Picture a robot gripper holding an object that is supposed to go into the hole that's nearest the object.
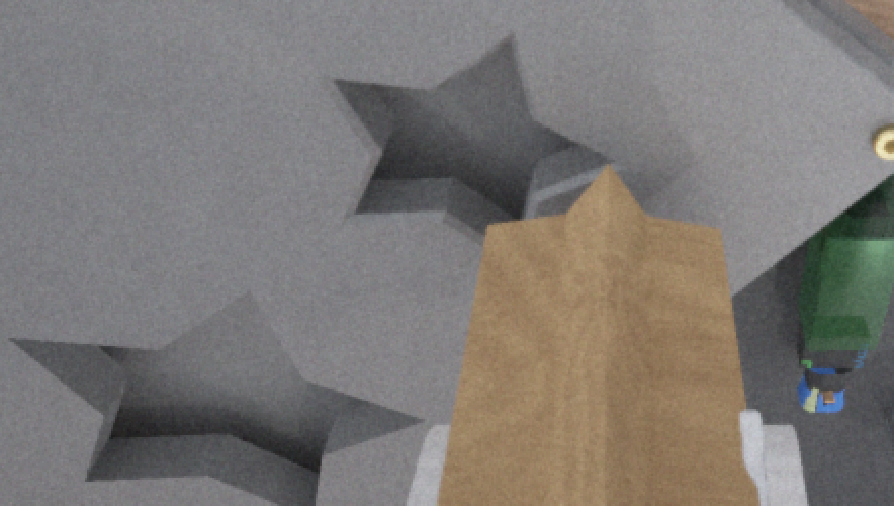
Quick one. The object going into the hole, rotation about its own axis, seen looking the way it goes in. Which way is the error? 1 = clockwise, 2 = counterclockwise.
2
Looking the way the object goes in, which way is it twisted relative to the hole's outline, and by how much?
Counterclockwise, 18°
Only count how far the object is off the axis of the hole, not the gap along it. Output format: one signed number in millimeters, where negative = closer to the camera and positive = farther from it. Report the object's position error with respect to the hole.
7.5
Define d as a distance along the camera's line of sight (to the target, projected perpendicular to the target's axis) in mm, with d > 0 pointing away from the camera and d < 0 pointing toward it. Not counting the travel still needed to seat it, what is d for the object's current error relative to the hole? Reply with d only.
7.5
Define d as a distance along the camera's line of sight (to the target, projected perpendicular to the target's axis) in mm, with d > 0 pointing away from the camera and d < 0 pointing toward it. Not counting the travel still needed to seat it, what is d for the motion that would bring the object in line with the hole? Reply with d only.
-7.5
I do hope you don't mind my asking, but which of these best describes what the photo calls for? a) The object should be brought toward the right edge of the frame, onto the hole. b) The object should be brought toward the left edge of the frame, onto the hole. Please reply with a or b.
b
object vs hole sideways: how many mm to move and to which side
20.1 mm, left
